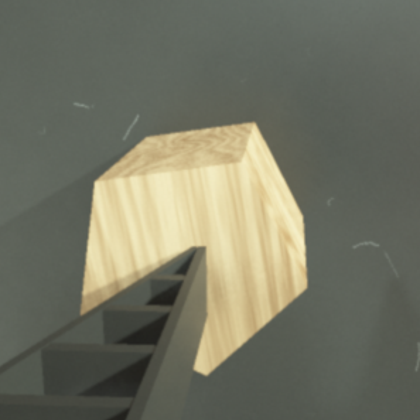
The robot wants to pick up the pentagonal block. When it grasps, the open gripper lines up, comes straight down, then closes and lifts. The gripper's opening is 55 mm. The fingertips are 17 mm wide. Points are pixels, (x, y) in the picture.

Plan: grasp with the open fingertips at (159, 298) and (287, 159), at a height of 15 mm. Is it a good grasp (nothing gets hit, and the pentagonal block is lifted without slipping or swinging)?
Yes
